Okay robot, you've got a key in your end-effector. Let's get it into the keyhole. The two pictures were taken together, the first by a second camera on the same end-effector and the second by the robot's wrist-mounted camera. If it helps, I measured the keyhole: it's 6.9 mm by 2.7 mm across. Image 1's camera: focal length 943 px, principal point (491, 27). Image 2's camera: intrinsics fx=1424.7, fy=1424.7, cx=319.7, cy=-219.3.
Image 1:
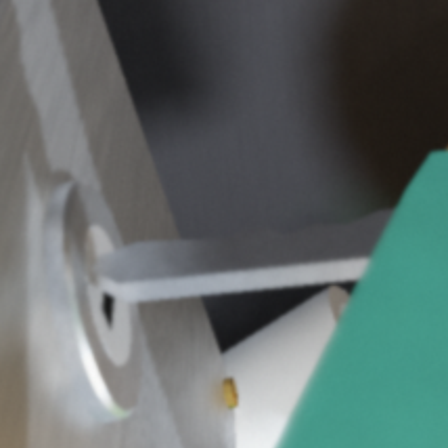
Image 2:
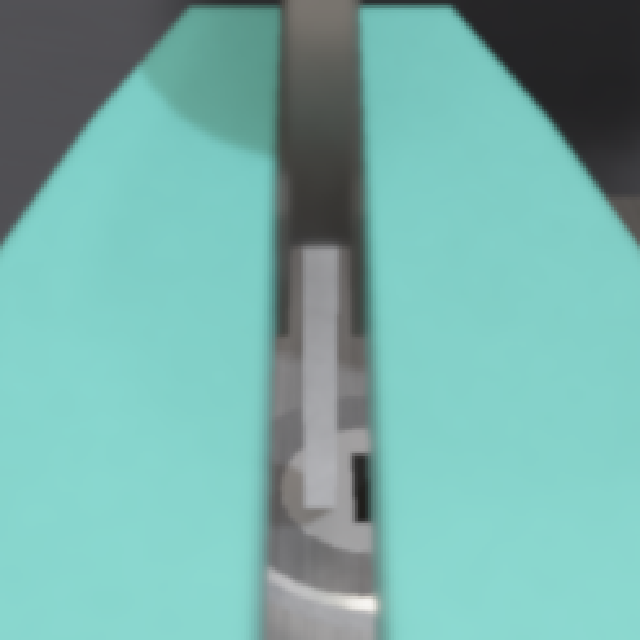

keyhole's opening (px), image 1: (108, 294)
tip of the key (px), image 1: (99, 271)
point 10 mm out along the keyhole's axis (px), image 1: (224, 262)
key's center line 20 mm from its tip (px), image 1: (331, 247)
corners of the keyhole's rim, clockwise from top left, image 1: (107, 257), (116, 280), (110, 333), (100, 308)
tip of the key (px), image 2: (320, 495)
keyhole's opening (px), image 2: (373, 487)
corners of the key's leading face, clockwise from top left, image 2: (305, 482), (335, 482), (335, 508), (304, 508)
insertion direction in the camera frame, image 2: [0.00, 0.98, 0.19]
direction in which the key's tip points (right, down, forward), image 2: [0.00, 0.89, 0.45]
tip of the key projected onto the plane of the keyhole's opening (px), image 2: (320, 500)
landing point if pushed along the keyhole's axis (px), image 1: (94, 272)
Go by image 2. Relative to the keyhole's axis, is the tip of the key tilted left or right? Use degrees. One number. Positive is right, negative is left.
-0.3
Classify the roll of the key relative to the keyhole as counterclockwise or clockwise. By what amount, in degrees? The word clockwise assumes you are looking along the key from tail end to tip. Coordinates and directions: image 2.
clockwise, 0.5 degrees
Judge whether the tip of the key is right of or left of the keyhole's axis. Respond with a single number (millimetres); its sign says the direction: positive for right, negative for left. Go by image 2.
-3
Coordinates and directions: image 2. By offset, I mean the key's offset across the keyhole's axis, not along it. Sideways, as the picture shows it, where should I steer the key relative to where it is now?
Further right
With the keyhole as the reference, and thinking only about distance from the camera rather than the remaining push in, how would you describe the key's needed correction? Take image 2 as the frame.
Further from the camera
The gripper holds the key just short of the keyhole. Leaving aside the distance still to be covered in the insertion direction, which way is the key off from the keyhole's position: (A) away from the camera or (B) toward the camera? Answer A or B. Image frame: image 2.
B
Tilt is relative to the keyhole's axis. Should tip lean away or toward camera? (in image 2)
toward
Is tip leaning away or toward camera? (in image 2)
away
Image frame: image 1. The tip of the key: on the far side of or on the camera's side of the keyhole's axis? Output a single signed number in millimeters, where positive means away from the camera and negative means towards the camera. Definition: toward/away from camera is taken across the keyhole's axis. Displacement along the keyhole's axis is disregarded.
-3
